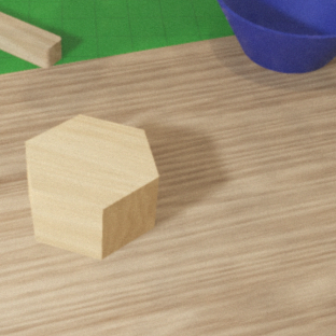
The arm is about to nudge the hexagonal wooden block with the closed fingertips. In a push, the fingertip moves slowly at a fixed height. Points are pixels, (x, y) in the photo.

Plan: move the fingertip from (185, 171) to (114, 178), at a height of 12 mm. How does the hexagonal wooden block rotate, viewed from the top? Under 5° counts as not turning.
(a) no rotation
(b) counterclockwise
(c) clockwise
b
